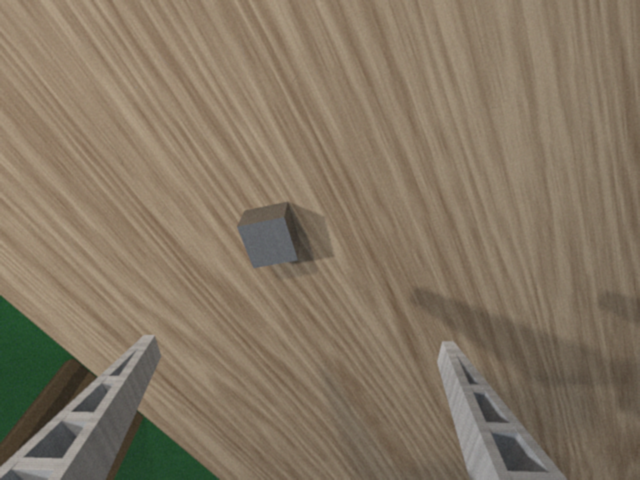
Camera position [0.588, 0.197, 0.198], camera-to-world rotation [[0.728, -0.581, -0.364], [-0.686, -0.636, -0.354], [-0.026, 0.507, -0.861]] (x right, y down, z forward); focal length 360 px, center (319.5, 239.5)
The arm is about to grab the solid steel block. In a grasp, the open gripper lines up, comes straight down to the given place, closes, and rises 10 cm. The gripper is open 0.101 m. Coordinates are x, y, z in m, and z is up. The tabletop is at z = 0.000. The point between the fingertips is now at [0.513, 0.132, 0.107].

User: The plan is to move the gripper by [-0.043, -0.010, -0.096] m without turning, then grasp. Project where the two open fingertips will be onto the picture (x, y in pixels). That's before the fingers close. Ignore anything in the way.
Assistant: [195, 271] and [352, 274]

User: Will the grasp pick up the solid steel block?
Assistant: No.

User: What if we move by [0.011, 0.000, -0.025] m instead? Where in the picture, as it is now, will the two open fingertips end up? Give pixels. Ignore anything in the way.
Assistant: [197, 288] and [446, 292]

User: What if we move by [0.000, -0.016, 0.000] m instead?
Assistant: [194, 369] and [464, 375]

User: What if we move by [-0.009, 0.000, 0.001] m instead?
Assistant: [142, 360] and [418, 366]
